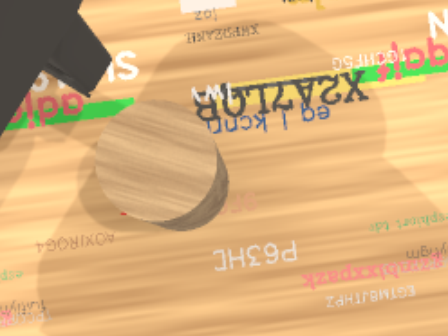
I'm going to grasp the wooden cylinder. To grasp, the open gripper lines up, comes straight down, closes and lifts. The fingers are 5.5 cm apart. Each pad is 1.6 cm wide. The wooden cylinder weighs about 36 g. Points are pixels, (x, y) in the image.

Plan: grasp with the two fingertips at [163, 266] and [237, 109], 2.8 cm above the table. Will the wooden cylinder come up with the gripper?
Yes.
